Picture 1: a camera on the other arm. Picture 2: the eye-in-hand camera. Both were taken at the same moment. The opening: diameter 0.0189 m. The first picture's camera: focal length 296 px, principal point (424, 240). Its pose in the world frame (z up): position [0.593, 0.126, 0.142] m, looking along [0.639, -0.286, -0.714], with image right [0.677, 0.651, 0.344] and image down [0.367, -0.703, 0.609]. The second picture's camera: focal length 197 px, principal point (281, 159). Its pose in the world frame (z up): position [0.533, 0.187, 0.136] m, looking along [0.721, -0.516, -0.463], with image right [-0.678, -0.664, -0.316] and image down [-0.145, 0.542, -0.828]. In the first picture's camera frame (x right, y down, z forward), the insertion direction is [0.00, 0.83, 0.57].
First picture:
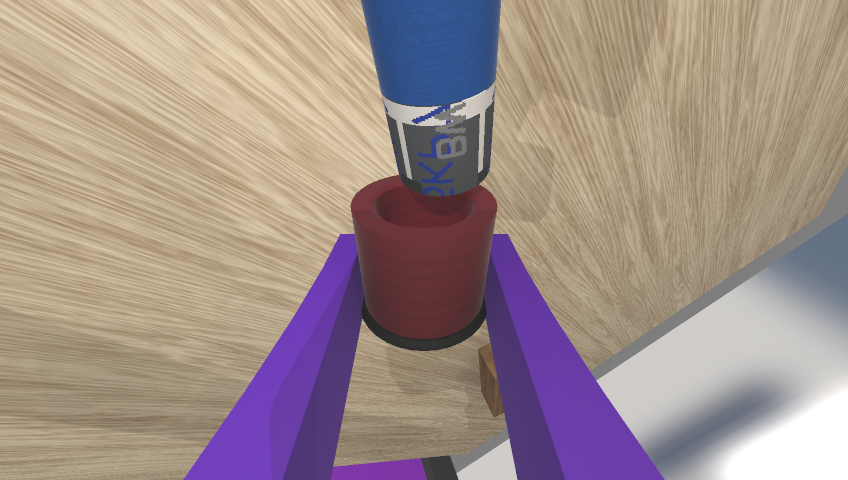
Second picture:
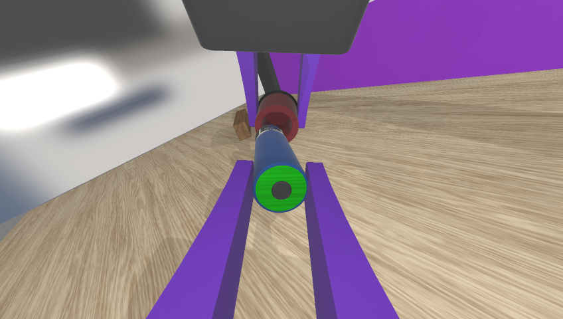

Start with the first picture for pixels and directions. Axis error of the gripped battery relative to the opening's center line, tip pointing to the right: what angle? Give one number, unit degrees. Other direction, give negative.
+6
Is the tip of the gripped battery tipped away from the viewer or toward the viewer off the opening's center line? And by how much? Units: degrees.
away, 16°
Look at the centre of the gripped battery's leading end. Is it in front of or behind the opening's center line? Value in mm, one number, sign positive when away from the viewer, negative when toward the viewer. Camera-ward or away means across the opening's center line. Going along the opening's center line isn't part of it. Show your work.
The first picture: tip at (443, 167), opening at (424, 199)
The second picture: tip at (270, 139), opening at (276, 126)
Let g be the gap along the axis, d the offset away from the first picture's camera, and s the offset to the right in the first picture
s ≈ 3.7 mm
In the first picture it looks 6.5 mm out along the axis: 0.89 g + 0.45 d - 0.02 s = 6.5
In the second picture it looks 7.9 mm out along the axis: 0.44 g + 0.9 d + 0.01 s = 7.9
Solving: g = 3.9 mm, d = 6.8 mm
=> +6.8
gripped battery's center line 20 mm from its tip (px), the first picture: (435, 57)
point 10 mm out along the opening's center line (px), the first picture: (424, 147)
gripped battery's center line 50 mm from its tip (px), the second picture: (277, 170)
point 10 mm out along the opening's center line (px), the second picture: (276, 134)
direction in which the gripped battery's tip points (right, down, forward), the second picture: [-0.11, -0.35, 0.93]
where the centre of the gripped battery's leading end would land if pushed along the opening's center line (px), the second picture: (270, 135)
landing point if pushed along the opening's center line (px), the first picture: (443, 185)
